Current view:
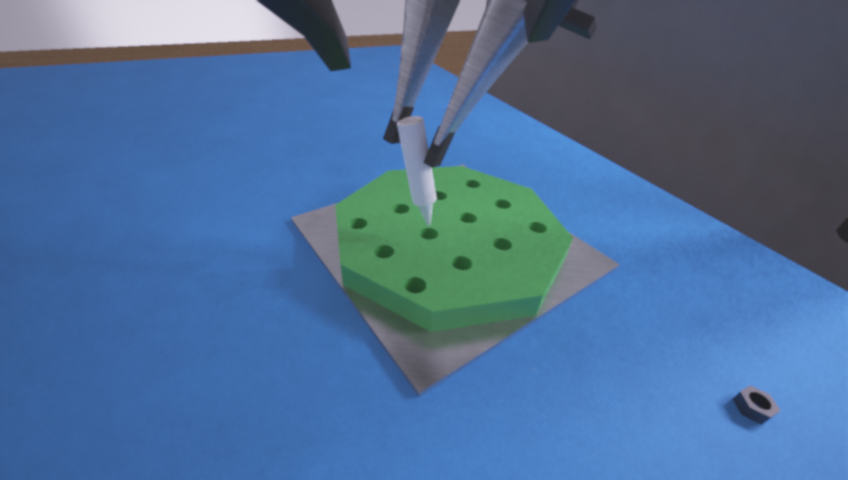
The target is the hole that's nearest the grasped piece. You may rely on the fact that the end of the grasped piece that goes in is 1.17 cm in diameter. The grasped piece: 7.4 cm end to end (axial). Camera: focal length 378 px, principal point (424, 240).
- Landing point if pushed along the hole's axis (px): (427, 240)
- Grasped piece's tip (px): (428, 224)
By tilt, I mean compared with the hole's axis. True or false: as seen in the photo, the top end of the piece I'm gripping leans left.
True
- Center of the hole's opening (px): (428, 233)
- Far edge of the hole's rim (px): (429, 227)
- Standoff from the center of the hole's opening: 14.6 mm
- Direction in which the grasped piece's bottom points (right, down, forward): [0.16, 0.84, 0.52]
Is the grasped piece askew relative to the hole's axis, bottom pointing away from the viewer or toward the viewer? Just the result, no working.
Toward
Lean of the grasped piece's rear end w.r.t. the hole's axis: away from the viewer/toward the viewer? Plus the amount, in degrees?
6 degrees away
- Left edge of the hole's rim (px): (419, 232)
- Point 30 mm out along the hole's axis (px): (431, 199)
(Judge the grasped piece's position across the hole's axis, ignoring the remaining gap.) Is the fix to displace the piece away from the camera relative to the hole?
Yes
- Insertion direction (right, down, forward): [-0.05, 0.78, 0.63]
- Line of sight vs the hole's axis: 52 degrees
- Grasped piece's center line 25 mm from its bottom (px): (423, 192)
